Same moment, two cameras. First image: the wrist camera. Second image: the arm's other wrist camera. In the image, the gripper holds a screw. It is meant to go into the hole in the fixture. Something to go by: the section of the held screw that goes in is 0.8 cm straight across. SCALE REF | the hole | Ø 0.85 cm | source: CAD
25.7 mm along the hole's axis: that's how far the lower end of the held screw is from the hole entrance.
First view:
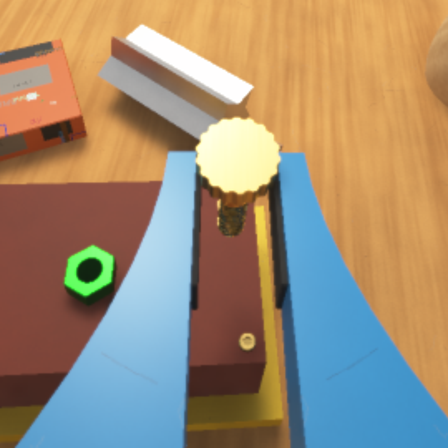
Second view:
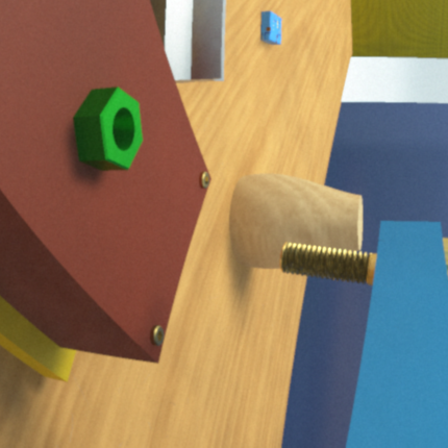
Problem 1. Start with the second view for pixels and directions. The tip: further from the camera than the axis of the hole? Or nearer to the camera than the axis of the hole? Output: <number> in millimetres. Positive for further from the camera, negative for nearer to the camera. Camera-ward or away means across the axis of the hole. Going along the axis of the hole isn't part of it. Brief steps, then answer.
The second view: tip at [284, 257], hole at [124, 129]
The first view: tip at [230, 224], hole at [89, 269]
Let g be the gap along the axis, d the offset away from the second view's camera, and s the offset downward in the second view
s ≈ 27.3 mm
In the second view it looks 37.4 mm out along the axis: 0.84 g + 0.53 d - 0.09 s = 37.4
In the first view it looks 40.0 mm across the axis (right is positive): 0.97 d + 0.25 s = 40.0
Solving: g = 25.9 mm, d = 34.2 mm
Answer: 34.2
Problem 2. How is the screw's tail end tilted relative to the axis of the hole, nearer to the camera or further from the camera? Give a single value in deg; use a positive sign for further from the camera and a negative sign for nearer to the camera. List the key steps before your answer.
If it were straight, the screw would be seen about 76° from end-on
It's seen about 72° from end-on
Its tail end leans 76 - 72 = 4° nearer to the camera, so its tip points further from the camera
Answer: -4
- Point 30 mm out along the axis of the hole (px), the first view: [73, 222]
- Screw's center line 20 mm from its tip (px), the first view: [233, 196]
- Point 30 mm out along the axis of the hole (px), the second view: [266, 124]
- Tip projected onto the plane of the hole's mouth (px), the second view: [191, 253]
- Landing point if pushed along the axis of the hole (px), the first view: [227, 263]
